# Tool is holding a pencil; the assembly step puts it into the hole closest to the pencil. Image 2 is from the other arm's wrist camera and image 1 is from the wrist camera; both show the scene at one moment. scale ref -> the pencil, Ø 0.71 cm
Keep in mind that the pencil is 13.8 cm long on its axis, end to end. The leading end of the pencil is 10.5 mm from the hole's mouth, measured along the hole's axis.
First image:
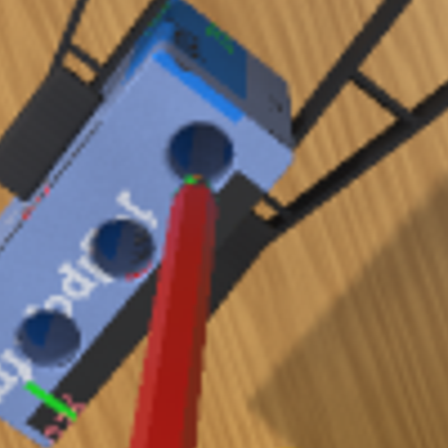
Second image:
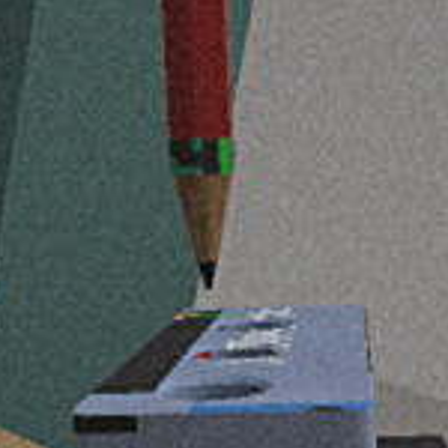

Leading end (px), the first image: (198, 175)
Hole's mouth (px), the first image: (200, 156)
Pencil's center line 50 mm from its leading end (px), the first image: (184, 284)
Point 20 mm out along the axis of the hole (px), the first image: (196, 192)
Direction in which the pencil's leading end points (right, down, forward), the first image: [0.02, -0.40, 0.92]
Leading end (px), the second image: (208, 289)
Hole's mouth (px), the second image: (213, 387)
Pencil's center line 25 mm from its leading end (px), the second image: (197, 41)
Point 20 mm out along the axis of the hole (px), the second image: (204, 197)
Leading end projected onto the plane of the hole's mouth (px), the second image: (213, 387)
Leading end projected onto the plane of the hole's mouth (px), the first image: (200, 156)
